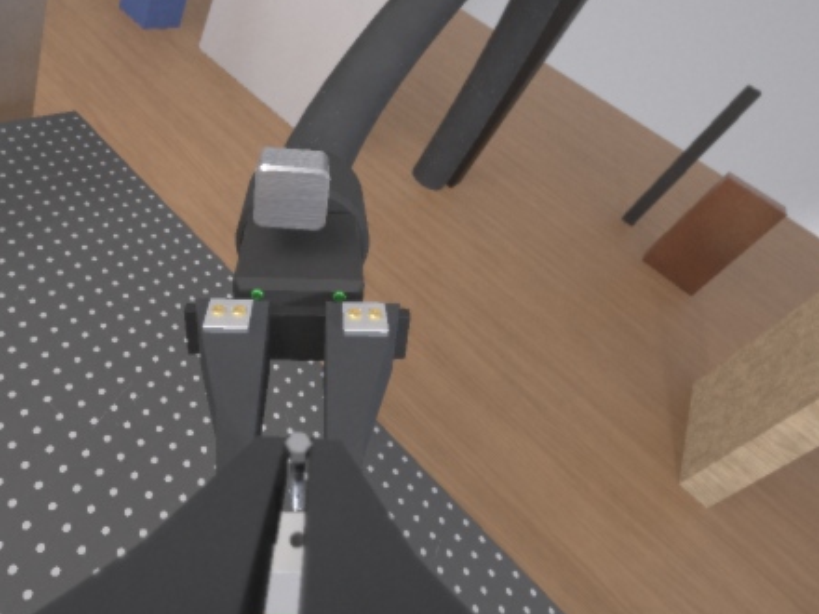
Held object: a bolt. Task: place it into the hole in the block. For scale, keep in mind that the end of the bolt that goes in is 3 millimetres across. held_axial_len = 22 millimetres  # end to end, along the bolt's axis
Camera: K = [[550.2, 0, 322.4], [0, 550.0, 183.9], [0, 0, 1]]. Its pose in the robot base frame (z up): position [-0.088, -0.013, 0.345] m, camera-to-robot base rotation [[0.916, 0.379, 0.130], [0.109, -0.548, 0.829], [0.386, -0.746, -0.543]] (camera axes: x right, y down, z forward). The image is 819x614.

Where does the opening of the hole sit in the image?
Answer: [297, 539]
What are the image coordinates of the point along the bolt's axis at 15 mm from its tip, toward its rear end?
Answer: [298, 463]
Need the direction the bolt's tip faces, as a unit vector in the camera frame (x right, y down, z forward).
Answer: [-0.04, 0.86, 0.51]
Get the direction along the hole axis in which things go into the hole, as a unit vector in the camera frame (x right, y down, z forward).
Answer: [-0.03, 0.83, 0.55]
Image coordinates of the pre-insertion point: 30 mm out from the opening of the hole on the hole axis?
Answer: [298, 472]
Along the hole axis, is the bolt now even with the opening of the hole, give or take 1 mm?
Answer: No
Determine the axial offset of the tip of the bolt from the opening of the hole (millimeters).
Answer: 21 mm
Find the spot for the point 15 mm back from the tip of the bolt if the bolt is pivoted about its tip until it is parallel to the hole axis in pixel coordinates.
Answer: [297, 466]
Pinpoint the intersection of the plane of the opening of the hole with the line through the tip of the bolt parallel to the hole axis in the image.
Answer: [296, 548]
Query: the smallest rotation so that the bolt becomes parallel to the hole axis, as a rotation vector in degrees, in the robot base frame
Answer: [3, 0, 1]
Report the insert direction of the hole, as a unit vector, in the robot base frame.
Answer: [0.36, 0.00, -0.93]
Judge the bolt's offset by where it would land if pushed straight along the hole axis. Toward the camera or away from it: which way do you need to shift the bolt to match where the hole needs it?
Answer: Away
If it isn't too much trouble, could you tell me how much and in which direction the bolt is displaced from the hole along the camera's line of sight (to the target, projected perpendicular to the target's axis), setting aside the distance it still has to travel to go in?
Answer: 2 mm toward the camera
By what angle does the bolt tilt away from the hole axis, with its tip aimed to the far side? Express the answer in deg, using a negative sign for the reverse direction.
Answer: -3
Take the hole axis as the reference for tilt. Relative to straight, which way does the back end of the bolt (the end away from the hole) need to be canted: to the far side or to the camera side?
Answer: Camera side
